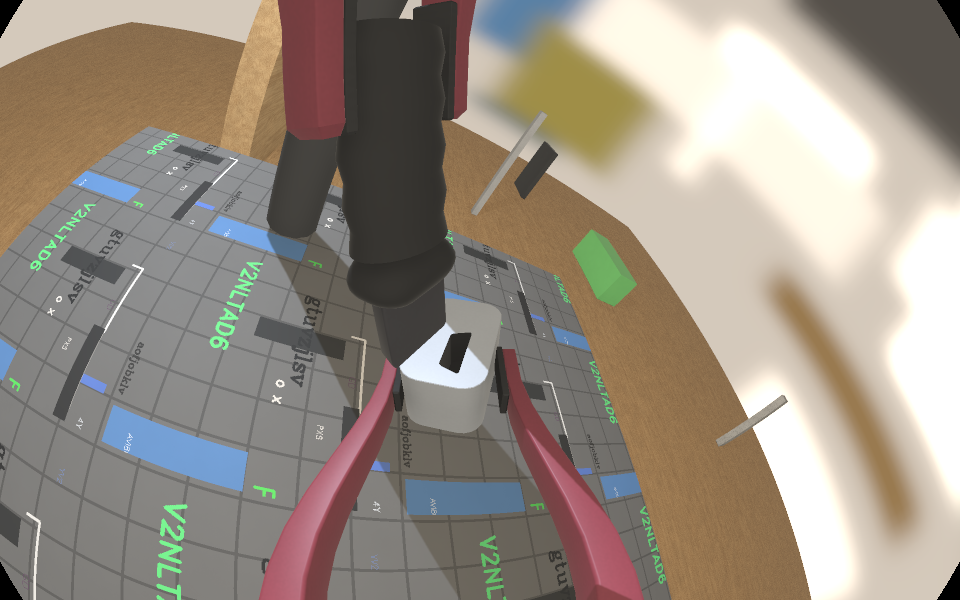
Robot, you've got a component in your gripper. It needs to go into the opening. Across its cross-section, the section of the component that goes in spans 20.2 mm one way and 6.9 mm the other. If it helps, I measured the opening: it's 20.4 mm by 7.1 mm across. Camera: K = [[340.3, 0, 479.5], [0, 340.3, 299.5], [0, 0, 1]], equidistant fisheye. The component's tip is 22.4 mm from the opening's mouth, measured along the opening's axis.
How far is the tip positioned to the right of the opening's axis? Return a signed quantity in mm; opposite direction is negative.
-12

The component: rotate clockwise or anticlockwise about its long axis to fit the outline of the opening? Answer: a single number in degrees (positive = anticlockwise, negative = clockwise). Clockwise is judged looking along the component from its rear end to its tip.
+19

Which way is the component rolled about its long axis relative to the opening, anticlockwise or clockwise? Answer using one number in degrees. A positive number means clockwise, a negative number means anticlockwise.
+19

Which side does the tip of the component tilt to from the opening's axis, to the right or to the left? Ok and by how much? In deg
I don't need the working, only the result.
Right, 2 degrees

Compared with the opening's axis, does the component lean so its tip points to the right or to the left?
Right

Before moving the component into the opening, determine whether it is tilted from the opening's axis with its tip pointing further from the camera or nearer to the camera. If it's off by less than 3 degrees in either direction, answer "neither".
neither

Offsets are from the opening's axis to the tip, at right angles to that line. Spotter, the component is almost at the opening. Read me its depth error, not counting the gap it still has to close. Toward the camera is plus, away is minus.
+20 mm

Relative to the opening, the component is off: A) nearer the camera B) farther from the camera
A
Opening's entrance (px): (455, 350)
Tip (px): (412, 340)
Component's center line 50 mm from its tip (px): (391, 121)
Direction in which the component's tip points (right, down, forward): [-0.01, 0.83, 0.56]
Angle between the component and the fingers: 2 degrees
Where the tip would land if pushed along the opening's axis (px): (419, 398)
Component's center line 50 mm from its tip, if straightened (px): (399, 121)
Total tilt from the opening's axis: 2 degrees
